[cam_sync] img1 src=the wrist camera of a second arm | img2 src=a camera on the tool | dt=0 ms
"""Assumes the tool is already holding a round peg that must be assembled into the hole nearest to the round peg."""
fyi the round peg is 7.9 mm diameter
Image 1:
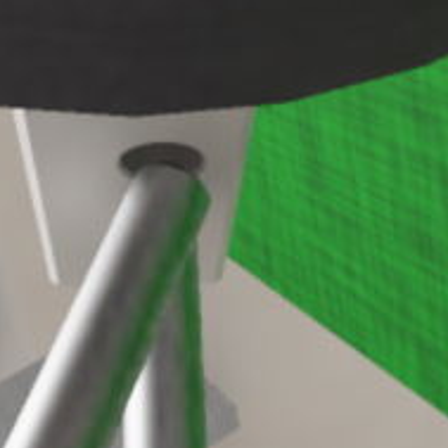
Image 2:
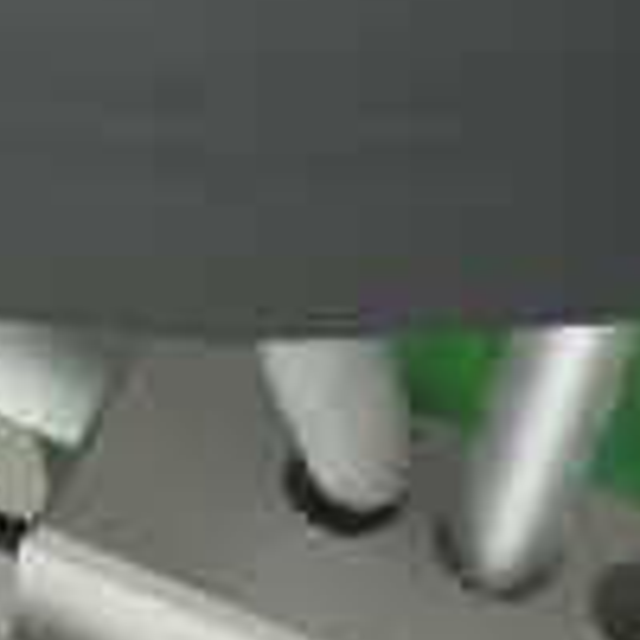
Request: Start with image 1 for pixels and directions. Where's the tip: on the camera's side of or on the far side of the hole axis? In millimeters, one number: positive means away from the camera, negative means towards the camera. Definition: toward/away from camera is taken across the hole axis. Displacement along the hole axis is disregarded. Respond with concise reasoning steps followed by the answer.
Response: Image 1: tip at (178, 178), hole at (161, 163)
Image 2: tip at (366, 457), hole at (345, 480)
Let g be the gap along the axis, d the offset away from image 1's camera, and s the offset to the right in image 1
s ≈ 1.6 mm
In image 1 it looks 1.5 mm out along the axis: 0.89 g + 0.46 d = 1.5
In image 2 it looks 0.9 mm across the axis (right is positive): 0.99 d + 0.12 s = 0.9
Solving: g = 1.3 mm, d = 0.7 mm
Answer: 0.7
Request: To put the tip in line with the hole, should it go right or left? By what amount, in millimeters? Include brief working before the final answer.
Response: Tip at (178, 178), hole at (161, 163)
Gap along the axis ≈ 1.3 mm
Pushed straight in, it lands at (177, 166)
Its miss has a component of 16.0 px right
Scale that way ≈ 10.02 px/mm
Offset = 16.0 / 10.02 = 1.6 mm
Answer: 1.6 mm left
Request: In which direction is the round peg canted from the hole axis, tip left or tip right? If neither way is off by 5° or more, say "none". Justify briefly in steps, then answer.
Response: Tip at (178, 178)
20 mm back along its center line: (96, 363)
If it were straight, that would be at (186, 386)
The difference has a component of 88.8 px left
At about 11.5 px/mm, that's 88.8 / 11.5 = 7.7 mm
Its back end leans asin(7.7 / 20) = 23° that way, so its tip points right
Answer: Right
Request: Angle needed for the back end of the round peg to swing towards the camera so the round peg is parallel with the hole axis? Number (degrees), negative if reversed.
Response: -6
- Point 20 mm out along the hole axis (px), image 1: (167, 369)
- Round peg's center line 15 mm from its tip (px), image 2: (347, 402)
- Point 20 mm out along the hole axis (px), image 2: (389, 312)
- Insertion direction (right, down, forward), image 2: [-0.11, 0.64, 0.76]
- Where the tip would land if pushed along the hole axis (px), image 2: (363, 467)
